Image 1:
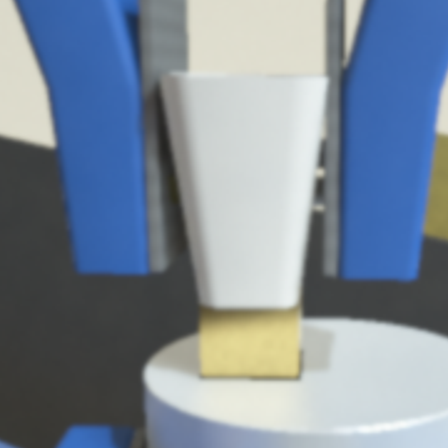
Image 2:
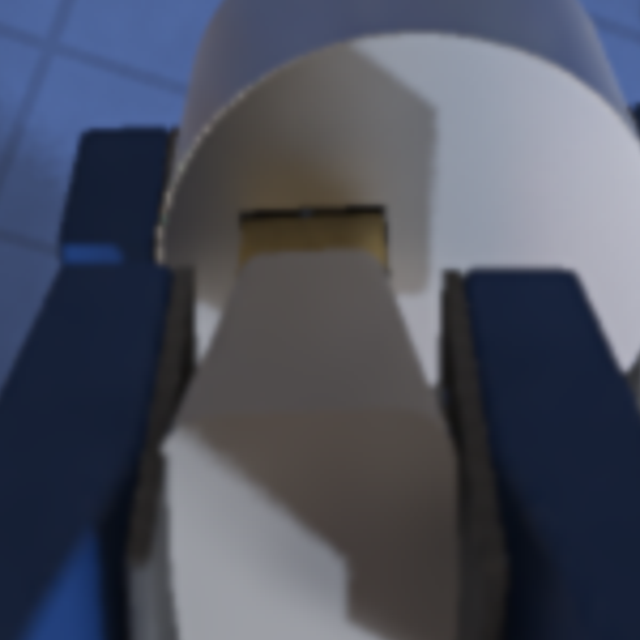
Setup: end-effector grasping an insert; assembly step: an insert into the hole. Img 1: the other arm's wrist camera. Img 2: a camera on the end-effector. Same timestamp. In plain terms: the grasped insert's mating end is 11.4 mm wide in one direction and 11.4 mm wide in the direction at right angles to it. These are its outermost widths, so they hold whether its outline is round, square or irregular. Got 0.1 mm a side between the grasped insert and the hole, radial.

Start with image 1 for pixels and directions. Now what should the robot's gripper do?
It's lined up and straight, so slide it straight in.

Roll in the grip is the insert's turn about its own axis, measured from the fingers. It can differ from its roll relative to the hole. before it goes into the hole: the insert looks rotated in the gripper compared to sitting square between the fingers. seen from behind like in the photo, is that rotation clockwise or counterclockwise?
counterclockwise

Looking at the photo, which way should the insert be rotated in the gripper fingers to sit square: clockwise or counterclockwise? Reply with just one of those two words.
clockwise
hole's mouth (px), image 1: (253, 363)
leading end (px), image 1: (253, 362)
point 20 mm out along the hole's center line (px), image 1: (251, 203)
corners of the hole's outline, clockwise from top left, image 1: (212, 349), (301, 350), (299, 379), (200, 379)
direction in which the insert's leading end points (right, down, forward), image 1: [-0.01, 0.97, 0.25]
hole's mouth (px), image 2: (316, 271)
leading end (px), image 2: (316, 273)
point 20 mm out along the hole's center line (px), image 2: (314, 420)
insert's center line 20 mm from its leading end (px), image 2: (315, 424)
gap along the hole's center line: 0.2 mm
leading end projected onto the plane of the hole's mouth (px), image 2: (316, 271)
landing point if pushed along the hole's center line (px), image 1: (253, 364)
